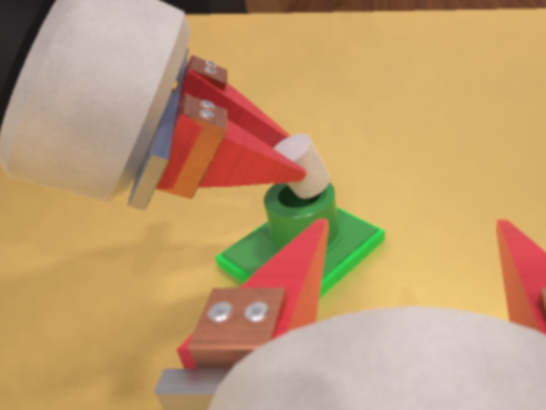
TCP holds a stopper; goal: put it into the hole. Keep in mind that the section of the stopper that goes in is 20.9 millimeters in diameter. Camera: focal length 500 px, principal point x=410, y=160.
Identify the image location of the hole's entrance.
x=299, y=194

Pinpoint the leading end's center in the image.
x=312, y=183

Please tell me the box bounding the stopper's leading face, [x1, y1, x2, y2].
[295, 170, 330, 198]

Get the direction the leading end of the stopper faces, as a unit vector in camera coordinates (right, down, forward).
[0.34, 0.71, 0.61]

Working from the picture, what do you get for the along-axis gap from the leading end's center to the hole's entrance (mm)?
5 mm

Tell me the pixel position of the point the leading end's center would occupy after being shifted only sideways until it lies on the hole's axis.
x=298, y=186

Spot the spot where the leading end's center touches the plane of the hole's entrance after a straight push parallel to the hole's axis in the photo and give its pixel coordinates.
x=314, y=192

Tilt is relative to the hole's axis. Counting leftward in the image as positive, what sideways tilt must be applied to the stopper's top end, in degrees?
-21°

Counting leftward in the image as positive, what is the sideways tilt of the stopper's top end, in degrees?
21°
